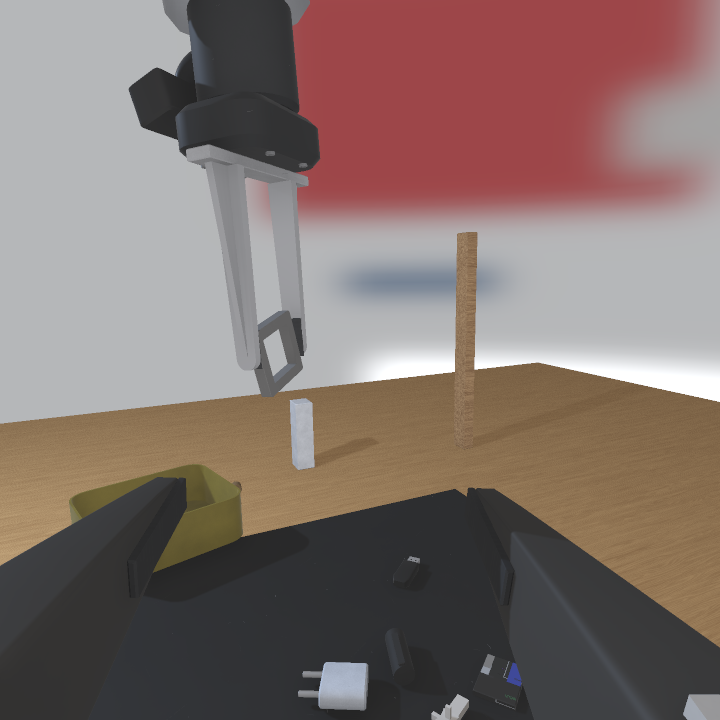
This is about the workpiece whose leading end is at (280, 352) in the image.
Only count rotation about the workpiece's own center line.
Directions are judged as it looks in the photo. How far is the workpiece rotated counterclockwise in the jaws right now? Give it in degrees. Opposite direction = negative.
15
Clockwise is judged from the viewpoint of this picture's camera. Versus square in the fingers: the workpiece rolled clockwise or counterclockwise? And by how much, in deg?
15° counterclockwise
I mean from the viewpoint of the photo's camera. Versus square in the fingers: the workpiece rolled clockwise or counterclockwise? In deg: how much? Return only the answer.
15° counterclockwise
